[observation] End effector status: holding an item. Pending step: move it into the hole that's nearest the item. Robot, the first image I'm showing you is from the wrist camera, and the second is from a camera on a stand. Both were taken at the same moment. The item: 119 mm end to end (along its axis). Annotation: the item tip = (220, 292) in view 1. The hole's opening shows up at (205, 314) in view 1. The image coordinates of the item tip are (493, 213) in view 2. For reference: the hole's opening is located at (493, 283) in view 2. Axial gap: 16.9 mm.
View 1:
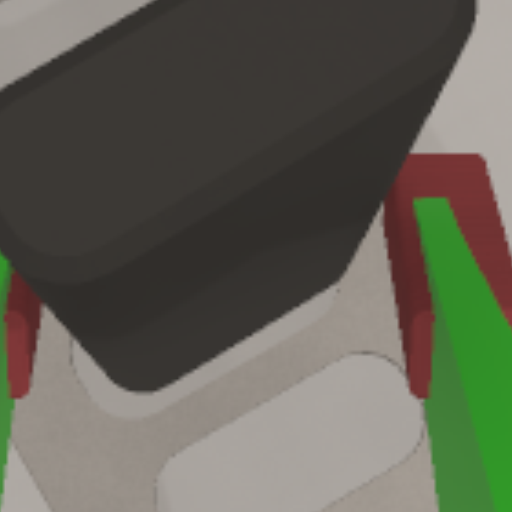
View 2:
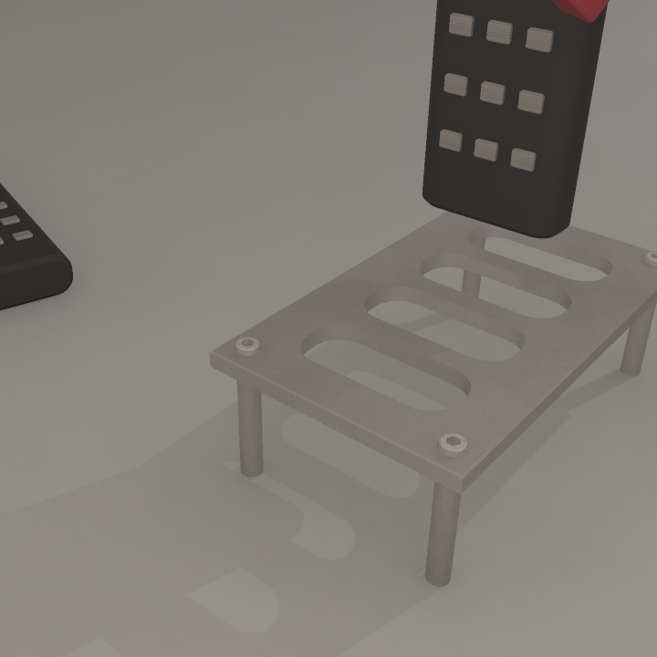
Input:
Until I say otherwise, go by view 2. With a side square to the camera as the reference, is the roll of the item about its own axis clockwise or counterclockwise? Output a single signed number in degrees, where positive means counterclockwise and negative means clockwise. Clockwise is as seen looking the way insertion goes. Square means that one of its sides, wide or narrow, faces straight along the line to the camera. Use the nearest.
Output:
-26

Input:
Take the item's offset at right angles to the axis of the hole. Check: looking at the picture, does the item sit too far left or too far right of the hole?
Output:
Too far left

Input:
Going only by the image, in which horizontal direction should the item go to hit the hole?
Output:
Rightward

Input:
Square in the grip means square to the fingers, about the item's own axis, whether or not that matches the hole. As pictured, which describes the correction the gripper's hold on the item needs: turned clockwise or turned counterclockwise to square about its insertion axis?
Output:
It needs to be turned clockwise.

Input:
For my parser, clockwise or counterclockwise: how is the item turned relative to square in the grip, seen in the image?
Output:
counterclockwise

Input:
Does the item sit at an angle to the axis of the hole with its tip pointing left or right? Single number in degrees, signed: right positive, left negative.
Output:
0
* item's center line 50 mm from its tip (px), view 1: (220, 235)
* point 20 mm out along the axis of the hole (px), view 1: (203, 298)
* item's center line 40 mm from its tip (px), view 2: (515, 30)
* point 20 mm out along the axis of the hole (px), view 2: (503, 204)
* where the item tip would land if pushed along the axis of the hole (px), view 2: (484, 280)
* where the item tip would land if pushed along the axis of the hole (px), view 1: (220, 306)

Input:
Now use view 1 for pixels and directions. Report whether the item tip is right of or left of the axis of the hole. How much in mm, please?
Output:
right, 2.0 mm

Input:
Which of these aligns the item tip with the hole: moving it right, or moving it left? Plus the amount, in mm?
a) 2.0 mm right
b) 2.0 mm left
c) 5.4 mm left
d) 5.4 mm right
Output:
b
